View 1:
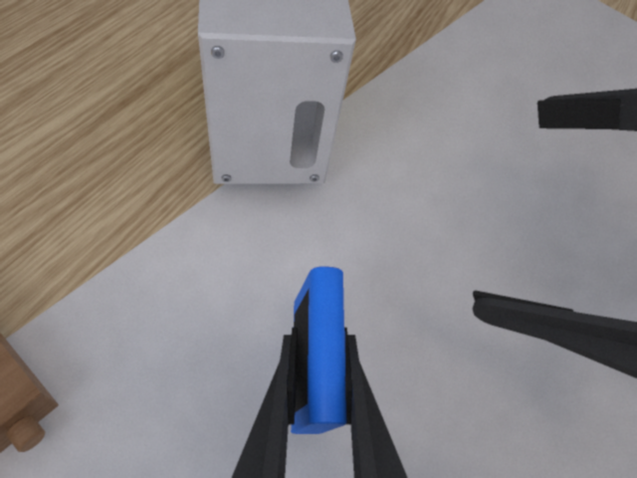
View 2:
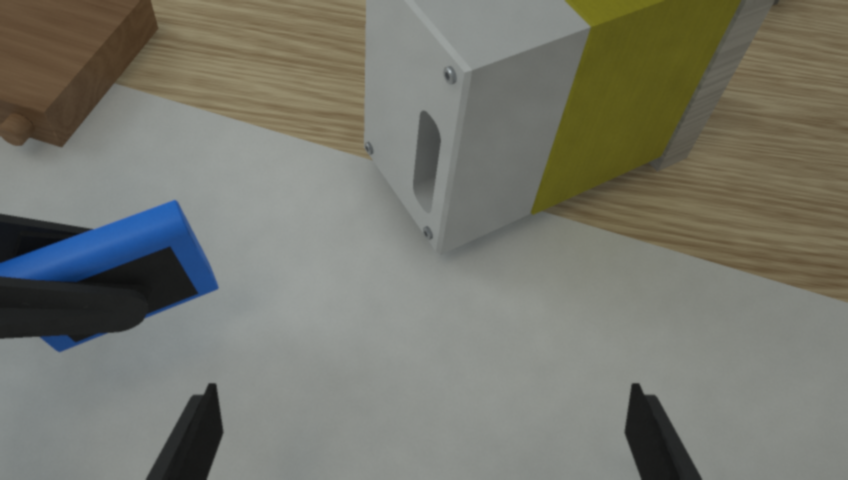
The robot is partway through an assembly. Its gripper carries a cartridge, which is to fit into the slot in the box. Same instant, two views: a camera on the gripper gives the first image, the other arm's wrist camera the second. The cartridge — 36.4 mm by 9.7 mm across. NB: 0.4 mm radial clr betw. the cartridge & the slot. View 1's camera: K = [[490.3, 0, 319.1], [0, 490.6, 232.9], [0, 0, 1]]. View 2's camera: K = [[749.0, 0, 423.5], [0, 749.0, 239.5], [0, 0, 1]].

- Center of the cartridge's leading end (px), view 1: (316, 287)
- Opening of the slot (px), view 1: (306, 137)
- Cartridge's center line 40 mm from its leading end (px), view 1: (316, 424)
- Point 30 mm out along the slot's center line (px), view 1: (313, 202)
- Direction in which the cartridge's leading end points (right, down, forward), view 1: [0.00, -0.90, 0.44]
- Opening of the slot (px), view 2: (425, 164)
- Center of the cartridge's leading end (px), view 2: (199, 247)
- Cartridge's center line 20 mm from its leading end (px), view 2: (117, 278)
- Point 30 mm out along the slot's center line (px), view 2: (325, 205)
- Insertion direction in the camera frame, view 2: [0.86, -0.38, 0.34]
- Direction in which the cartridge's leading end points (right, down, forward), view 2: [0.90, -0.37, 0.22]
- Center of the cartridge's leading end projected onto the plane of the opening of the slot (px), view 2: (422, 157)
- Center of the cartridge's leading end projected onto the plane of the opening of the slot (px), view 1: (301, 135)
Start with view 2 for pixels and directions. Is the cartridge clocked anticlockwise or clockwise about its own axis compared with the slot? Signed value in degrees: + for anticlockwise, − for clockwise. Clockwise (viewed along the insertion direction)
-4.6
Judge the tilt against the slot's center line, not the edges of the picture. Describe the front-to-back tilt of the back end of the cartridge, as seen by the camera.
Leaning away from the camera
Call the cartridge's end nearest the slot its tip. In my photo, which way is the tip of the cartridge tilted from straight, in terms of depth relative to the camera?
Toward the camera
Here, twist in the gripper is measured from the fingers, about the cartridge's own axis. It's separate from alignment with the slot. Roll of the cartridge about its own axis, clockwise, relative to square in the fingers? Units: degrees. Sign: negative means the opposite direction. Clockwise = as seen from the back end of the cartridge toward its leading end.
11.7
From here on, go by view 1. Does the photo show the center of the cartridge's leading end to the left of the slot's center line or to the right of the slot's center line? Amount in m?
Left, 0.0018 m
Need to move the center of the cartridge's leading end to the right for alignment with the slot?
Yes
